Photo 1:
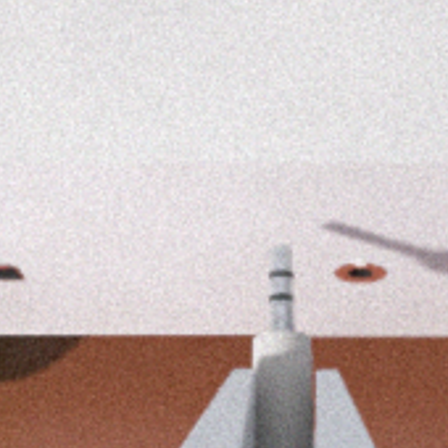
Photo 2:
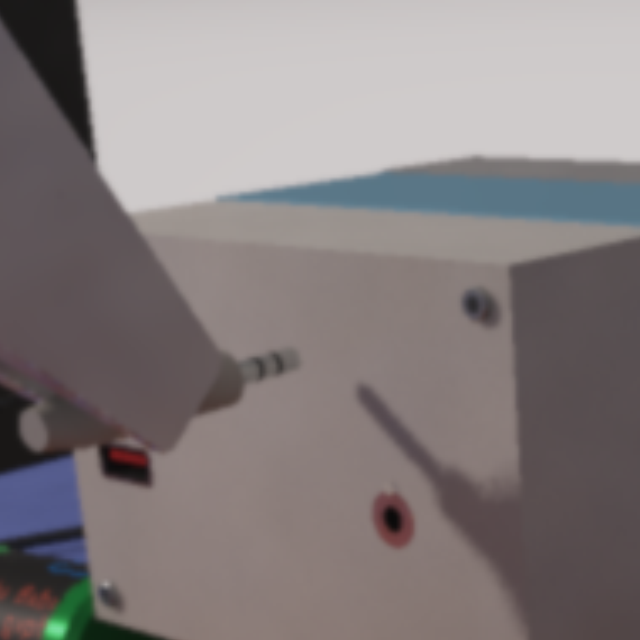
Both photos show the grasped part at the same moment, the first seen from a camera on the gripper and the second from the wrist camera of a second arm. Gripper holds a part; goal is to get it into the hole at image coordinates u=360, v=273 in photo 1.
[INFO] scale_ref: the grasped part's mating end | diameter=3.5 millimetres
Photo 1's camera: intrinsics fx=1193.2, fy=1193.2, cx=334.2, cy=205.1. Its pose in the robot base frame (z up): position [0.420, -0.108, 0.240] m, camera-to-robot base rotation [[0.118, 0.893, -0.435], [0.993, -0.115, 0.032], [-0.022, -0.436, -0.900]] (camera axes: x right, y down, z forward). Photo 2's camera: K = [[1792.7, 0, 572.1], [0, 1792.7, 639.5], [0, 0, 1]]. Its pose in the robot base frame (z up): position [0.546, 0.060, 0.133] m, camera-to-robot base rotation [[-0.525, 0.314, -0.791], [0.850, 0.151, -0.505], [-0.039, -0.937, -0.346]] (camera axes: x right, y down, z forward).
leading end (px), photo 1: (280, 247)
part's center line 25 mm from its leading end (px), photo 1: (283, 417)
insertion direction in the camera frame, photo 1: [0.01, -0.90, 0.44]
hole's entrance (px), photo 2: (393, 519)
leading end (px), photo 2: (294, 358)
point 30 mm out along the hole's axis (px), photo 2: (237, 573)
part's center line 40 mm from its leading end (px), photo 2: (73, 419)
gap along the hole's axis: 6.0 mm
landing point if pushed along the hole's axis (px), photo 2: (325, 350)
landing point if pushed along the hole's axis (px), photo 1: (281, 210)

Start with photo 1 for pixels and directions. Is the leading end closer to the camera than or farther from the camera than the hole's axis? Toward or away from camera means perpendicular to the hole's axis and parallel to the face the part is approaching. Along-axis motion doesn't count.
closer

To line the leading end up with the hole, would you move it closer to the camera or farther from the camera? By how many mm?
farther, 23.6 mm

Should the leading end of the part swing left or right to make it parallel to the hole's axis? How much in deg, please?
right, 3°

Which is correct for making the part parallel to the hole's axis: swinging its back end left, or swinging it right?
left
